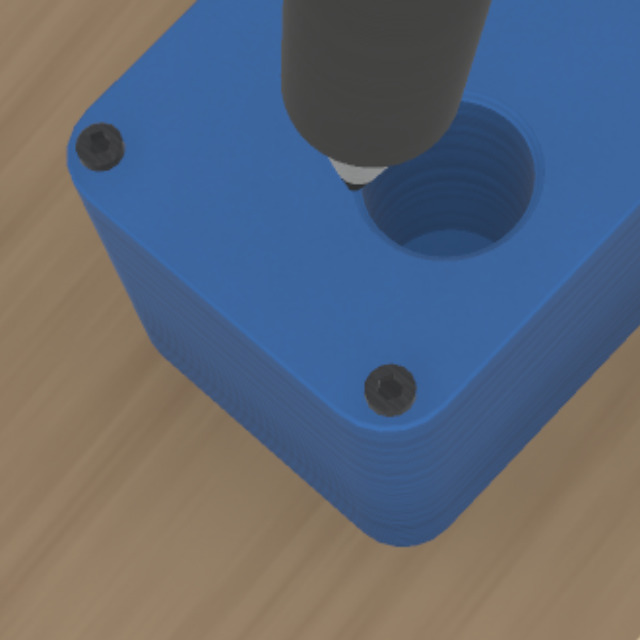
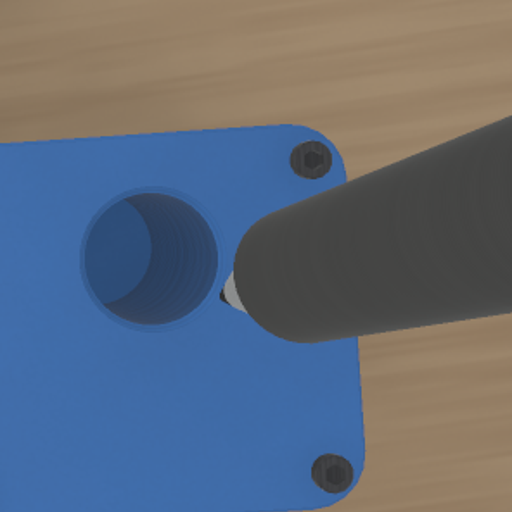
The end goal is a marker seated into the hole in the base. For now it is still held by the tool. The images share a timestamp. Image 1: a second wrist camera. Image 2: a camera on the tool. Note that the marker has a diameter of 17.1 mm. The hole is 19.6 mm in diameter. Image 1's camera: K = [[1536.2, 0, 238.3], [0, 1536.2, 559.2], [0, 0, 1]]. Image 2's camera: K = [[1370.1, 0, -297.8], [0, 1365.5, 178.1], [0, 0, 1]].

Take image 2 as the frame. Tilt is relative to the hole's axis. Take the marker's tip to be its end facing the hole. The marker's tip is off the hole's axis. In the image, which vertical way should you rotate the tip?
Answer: Up
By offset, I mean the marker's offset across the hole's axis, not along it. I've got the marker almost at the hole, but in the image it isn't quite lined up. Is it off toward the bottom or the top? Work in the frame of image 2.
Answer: bottom
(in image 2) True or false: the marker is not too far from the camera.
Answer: False
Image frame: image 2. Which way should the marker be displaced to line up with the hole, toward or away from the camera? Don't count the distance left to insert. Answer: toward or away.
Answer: toward
